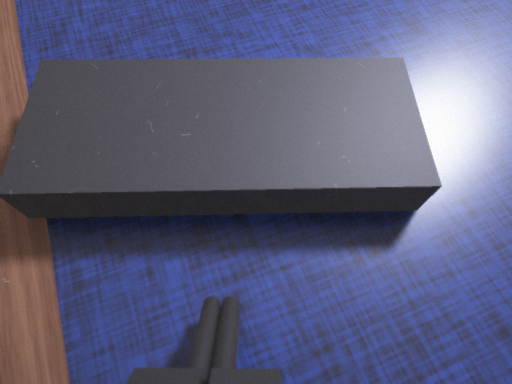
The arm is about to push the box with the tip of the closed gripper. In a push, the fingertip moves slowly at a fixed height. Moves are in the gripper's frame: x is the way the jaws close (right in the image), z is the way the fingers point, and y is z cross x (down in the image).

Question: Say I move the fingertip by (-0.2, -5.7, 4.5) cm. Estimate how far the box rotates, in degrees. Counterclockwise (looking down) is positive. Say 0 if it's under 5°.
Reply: 0
